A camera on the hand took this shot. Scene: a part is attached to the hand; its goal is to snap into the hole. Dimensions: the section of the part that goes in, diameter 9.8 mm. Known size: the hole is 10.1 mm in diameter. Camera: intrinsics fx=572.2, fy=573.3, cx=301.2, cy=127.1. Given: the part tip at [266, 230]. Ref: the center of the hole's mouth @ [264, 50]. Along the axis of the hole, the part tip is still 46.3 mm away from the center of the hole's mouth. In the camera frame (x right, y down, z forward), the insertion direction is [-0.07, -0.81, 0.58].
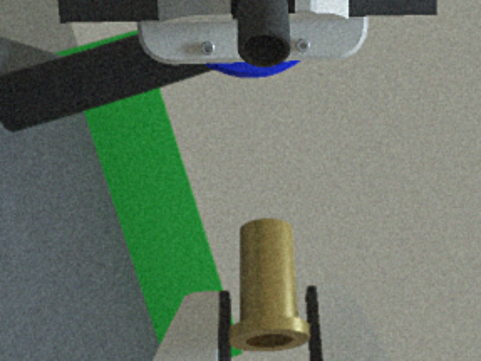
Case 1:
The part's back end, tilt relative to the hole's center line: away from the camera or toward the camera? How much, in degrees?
0°

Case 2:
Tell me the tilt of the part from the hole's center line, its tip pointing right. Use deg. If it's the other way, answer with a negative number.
0

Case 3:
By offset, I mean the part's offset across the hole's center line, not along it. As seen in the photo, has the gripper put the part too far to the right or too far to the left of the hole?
It has put it too far to the left.

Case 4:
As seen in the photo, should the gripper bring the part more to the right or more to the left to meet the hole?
It should bring it more to the right.
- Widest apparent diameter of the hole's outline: 43 px
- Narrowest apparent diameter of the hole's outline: 30 px
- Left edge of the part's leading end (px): [239, 231]
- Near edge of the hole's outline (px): [264, 35]
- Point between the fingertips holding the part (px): [268, 292]
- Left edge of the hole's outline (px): [242, 51]
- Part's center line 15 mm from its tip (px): [268, 312]
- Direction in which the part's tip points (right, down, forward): [-0.07, -0.81, 0.58]
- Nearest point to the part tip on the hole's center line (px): [271, 233]
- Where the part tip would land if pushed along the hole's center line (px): [260, 45]
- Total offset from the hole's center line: 1.9 mm
